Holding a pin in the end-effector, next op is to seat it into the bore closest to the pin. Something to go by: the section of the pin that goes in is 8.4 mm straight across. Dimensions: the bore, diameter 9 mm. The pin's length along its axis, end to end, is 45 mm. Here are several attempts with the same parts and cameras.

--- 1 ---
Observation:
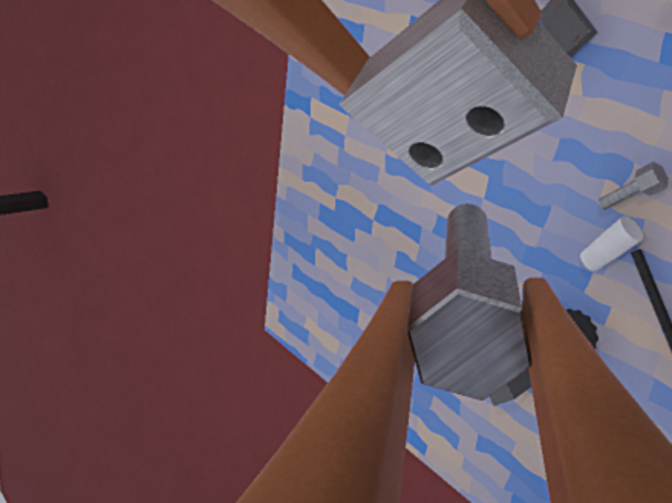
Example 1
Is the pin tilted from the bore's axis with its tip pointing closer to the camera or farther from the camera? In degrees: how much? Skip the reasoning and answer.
32° farther
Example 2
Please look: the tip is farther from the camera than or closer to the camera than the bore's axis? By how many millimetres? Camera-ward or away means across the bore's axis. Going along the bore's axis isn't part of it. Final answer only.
1 mm farther
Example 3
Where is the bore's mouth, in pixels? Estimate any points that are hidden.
(485, 122)
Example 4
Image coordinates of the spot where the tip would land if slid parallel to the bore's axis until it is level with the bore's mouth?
(500, 130)
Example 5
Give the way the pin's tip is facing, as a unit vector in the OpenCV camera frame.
[0.00, -0.34, 0.94]
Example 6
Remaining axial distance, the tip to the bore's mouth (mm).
29 mm

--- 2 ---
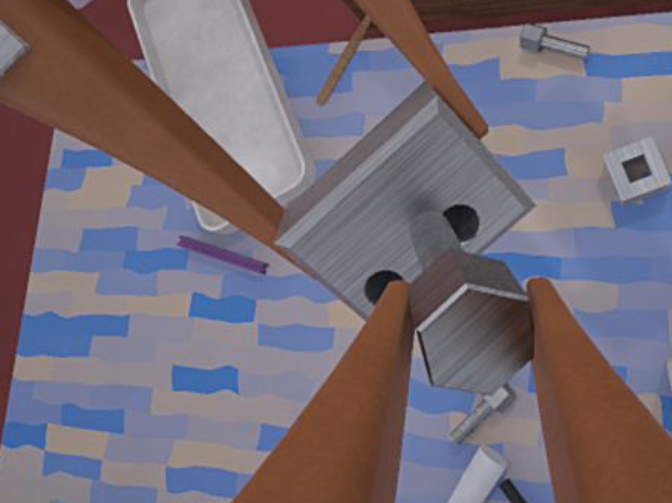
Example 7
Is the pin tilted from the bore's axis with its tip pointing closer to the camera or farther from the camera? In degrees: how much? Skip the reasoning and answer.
2° farther
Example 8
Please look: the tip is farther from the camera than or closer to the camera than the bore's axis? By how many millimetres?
3 mm closer
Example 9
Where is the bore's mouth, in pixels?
(459, 224)
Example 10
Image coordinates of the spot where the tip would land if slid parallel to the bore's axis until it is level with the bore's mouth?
(426, 220)
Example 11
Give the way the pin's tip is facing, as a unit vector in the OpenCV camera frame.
[-0.20, -0.29, 0.93]
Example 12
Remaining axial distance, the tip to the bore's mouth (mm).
6 mm

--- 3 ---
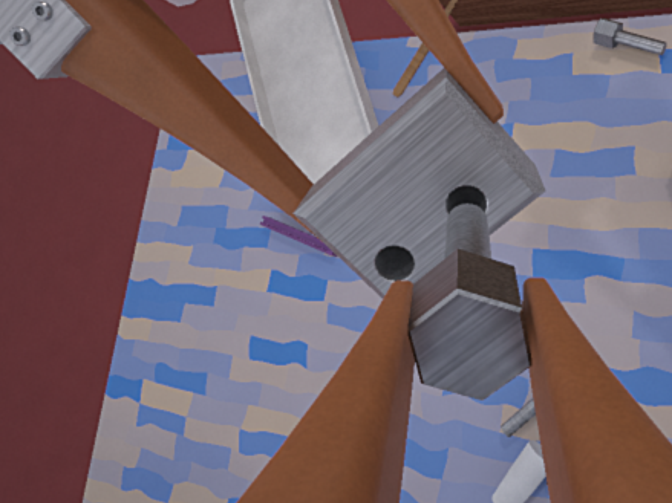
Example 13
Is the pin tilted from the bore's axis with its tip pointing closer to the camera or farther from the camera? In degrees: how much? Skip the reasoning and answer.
0°
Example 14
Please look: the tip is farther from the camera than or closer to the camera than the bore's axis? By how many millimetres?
0 mm
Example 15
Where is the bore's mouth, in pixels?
(466, 205)
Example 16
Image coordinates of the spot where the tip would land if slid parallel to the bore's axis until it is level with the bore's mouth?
(466, 205)
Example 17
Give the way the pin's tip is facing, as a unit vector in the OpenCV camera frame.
[0.00, -0.34, 0.94]
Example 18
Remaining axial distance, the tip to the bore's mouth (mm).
10 mm

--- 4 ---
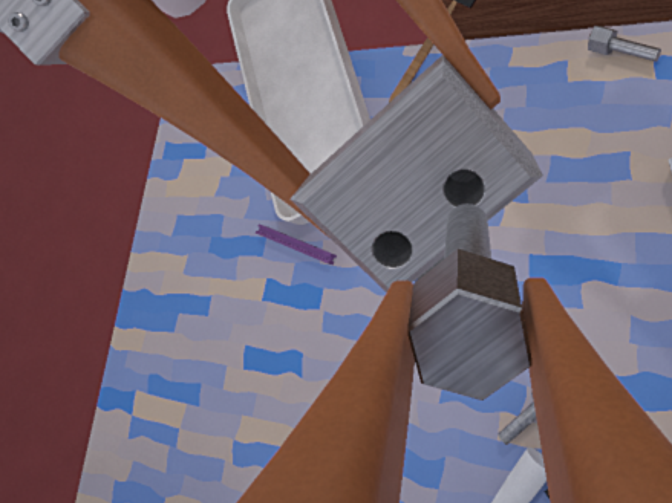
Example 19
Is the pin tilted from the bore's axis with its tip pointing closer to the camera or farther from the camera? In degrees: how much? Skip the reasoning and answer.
2° closer
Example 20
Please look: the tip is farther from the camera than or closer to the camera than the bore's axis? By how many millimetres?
4 mm farther
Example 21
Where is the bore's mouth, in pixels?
(464, 189)
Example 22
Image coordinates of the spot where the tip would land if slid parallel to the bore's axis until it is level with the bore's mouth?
(466, 204)
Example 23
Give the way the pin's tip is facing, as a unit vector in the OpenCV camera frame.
[0.00, -0.34, 0.94]
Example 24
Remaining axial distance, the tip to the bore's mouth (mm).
11 mm

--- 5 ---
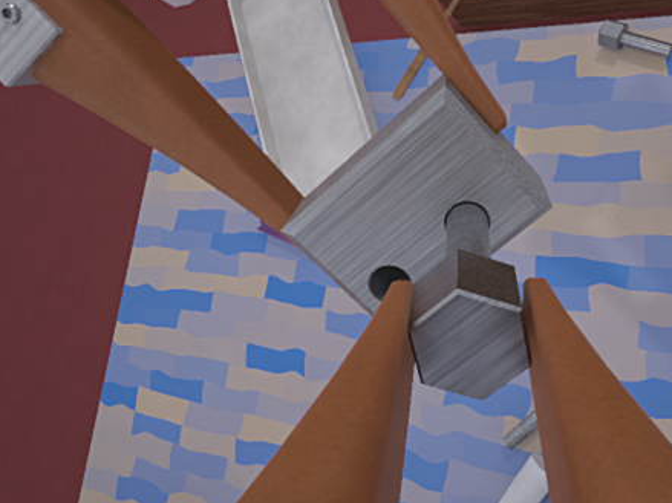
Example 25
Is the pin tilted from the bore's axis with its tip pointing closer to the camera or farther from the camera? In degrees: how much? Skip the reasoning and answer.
0°
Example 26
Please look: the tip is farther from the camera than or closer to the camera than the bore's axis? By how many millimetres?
0 mm
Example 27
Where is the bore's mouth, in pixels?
(467, 222)
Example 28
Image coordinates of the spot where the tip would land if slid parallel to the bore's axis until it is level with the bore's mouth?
(467, 222)
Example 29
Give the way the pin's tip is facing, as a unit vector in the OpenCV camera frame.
[0.00, -0.34, 0.94]
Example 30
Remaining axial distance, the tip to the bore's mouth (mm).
0 mm

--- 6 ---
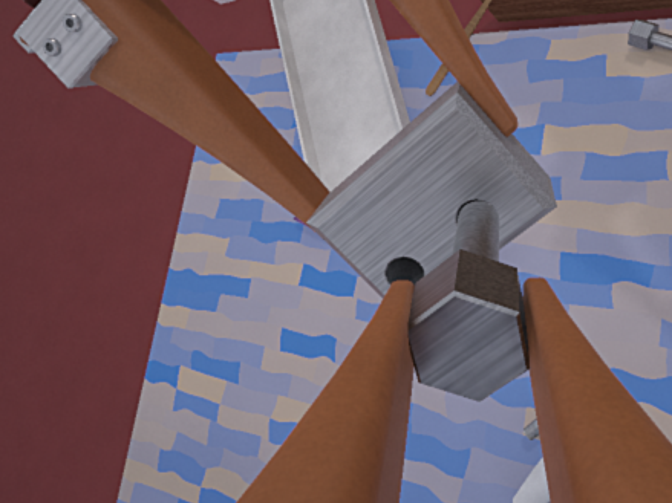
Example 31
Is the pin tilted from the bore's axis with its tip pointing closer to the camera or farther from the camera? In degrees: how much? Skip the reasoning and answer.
1° closer
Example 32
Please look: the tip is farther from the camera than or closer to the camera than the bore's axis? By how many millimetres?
4 mm closer
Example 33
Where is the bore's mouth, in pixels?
(476, 219)
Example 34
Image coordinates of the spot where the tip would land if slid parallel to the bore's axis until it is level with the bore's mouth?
(480, 203)
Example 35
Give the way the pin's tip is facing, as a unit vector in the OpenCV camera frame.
[0.06, -0.36, 0.93]
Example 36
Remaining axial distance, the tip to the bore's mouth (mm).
9 mm

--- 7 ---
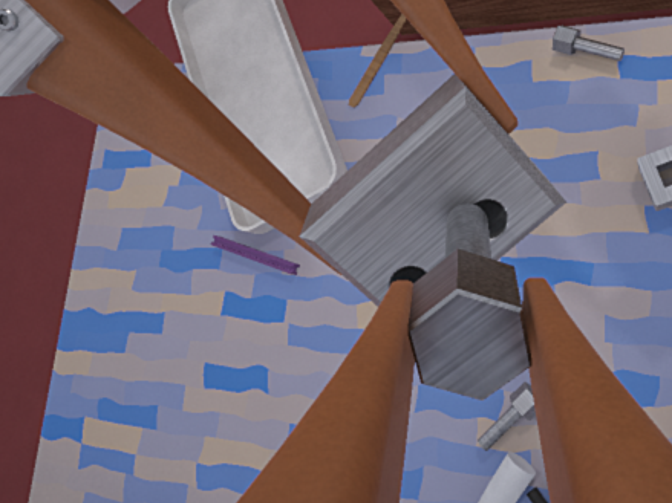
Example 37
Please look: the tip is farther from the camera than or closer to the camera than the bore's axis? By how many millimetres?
2 mm closer
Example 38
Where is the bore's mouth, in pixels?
(486, 220)
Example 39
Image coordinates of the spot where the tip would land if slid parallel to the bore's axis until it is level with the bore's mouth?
(465, 217)
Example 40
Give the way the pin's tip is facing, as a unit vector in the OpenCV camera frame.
[0.00, -0.34, 0.94]
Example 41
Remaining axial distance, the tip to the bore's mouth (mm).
3 mm

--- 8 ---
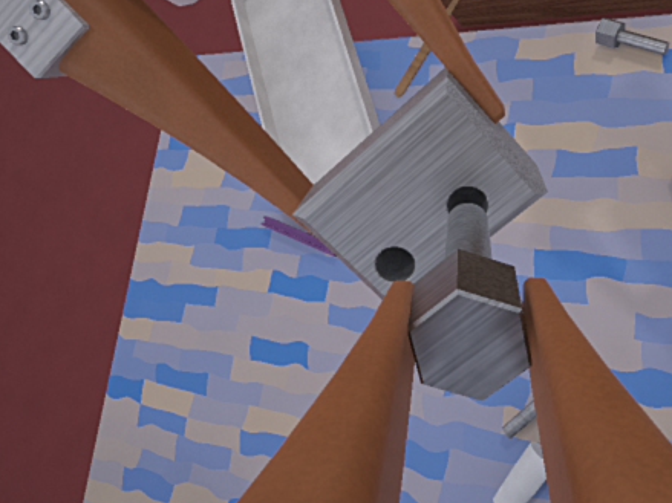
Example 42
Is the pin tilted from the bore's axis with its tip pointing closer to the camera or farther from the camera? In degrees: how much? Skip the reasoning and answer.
0°
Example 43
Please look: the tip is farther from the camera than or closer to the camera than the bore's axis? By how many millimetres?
0 mm
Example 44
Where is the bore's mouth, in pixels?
(467, 206)
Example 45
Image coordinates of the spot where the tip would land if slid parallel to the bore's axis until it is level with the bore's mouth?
(467, 206)
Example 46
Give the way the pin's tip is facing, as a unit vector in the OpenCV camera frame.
[0.00, -0.35, 0.94]
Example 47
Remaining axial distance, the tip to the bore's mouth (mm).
9 mm
